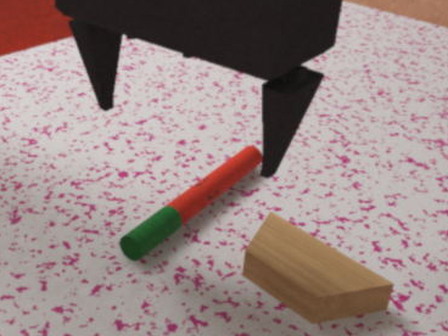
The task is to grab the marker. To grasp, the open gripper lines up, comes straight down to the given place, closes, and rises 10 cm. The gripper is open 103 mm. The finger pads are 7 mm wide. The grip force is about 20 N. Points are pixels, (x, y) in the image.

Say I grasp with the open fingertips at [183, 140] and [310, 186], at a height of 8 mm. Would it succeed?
Yes
